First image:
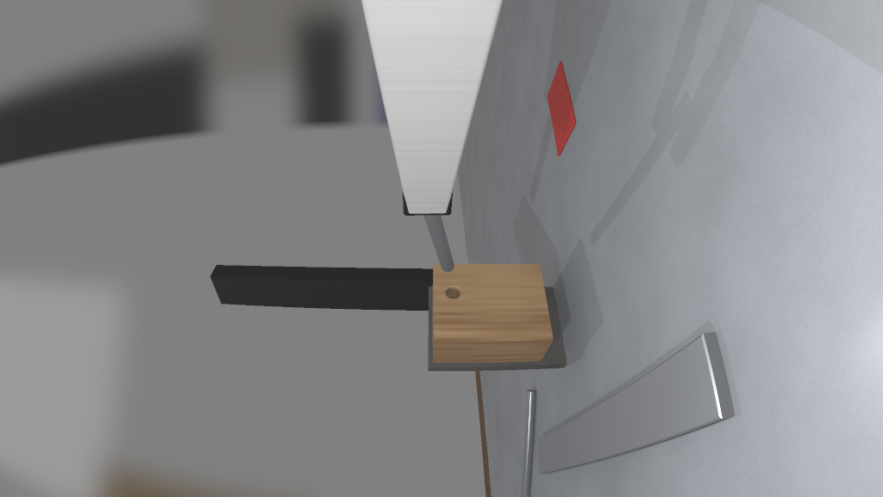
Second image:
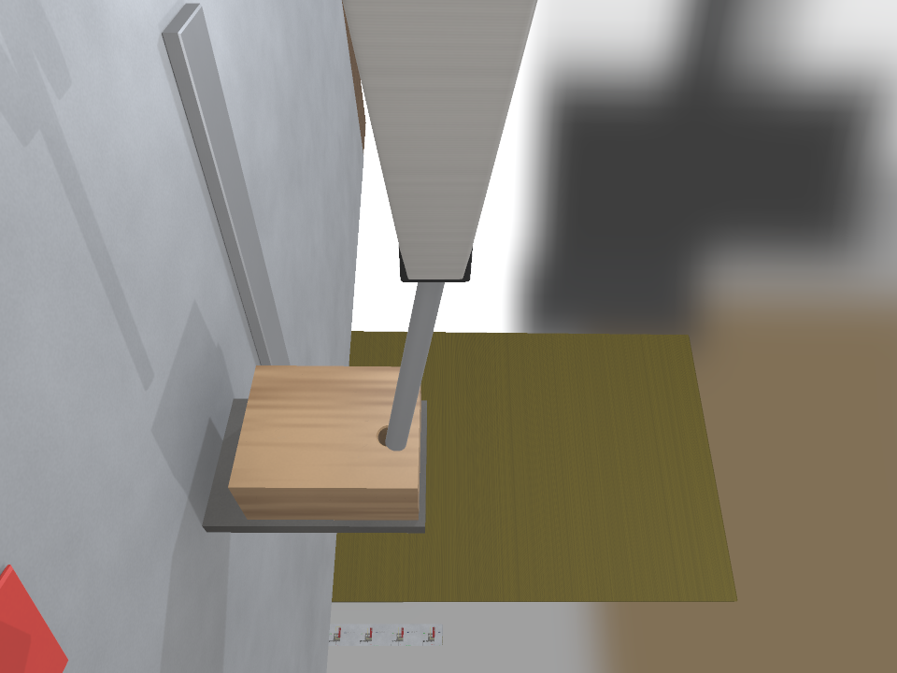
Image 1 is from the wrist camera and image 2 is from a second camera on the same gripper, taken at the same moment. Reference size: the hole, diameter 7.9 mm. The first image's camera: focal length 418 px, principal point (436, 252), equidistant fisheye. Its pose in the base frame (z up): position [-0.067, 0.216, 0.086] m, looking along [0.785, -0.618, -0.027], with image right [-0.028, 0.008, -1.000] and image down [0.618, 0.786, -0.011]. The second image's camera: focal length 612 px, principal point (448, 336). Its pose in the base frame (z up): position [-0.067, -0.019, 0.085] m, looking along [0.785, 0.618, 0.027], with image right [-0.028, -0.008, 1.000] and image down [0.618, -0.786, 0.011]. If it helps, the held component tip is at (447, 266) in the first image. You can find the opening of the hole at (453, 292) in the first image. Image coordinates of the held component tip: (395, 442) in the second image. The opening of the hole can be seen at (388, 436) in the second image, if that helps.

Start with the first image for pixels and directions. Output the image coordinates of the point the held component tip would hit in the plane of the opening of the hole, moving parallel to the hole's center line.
(446, 278)

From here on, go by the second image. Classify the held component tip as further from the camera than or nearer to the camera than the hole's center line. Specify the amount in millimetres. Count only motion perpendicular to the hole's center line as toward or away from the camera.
Nearer, 9.6 mm

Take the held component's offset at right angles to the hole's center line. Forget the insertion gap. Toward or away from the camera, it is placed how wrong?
Too much toward the camera

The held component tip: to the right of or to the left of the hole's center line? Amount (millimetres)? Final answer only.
Right, 2.2 mm

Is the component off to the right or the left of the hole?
It's off to the right.

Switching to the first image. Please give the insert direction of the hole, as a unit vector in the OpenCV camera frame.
[-0.03, 0.62, 0.79]

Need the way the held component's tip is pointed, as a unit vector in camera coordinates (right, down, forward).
[0.14, 0.42, 0.89]

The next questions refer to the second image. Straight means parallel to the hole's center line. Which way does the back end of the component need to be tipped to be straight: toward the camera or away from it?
The back end needs to be tipped toward the camera.

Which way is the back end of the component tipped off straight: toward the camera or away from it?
The back end is tipped away from the camera.

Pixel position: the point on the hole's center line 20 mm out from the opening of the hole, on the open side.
(385, 406)

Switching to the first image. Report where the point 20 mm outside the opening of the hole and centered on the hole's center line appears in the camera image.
(455, 271)

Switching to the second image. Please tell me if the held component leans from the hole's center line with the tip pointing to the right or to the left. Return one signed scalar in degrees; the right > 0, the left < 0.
-12

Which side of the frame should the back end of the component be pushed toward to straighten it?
Left

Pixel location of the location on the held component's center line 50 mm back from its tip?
(421, 328)

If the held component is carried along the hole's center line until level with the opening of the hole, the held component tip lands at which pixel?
(397, 459)

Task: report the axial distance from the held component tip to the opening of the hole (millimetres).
12.2 mm

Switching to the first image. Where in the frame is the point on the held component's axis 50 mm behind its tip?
(434, 221)

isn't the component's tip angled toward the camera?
no

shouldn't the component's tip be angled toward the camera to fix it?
yes
